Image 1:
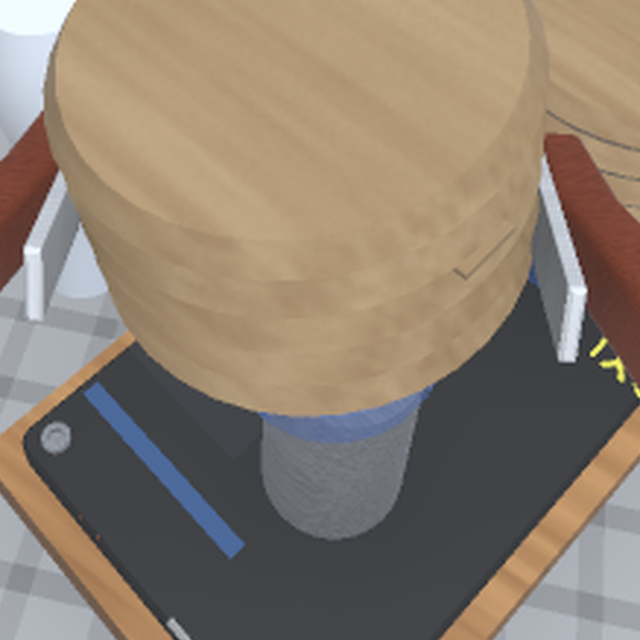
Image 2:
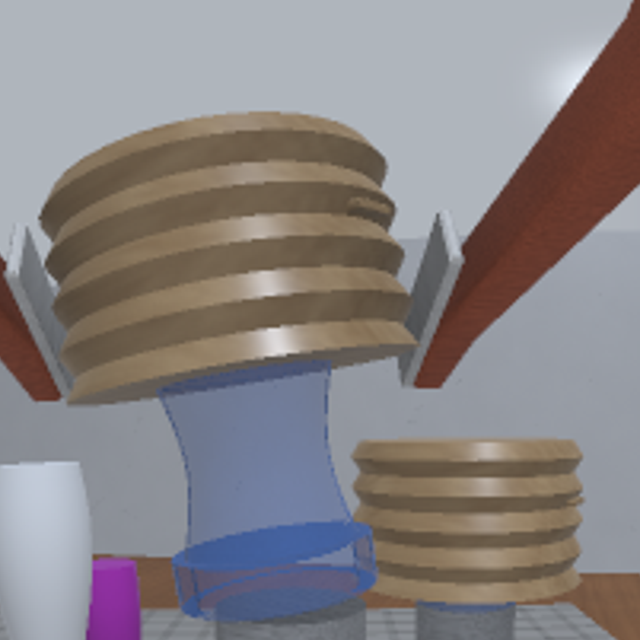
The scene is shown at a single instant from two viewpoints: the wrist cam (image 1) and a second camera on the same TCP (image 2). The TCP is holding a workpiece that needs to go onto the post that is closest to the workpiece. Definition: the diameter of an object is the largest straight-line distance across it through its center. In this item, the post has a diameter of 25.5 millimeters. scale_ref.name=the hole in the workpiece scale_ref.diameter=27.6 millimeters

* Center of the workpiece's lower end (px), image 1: [335, 337]
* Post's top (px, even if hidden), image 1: [346, 347]
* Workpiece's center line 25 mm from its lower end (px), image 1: [321, 249]
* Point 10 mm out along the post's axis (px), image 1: [350, 315]
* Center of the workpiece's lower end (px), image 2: [278, 591]
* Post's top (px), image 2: [290, 604]
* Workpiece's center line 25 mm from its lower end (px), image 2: [254, 442]
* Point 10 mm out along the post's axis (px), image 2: [288, 545]
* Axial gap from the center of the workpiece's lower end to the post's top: 2 mm
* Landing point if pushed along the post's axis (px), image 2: [279, 604]
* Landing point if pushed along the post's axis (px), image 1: [334, 344]
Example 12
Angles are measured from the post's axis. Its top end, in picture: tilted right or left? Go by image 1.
left
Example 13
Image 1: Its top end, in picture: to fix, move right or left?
right
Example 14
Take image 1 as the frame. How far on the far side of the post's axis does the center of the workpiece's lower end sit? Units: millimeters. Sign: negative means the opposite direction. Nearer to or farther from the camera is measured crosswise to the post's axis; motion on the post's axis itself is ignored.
0
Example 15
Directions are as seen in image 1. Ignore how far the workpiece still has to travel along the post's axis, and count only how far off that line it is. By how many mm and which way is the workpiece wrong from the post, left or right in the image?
2 mm left
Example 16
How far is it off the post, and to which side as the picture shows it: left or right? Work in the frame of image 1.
2 mm to the left
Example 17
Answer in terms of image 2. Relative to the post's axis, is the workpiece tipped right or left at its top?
Left
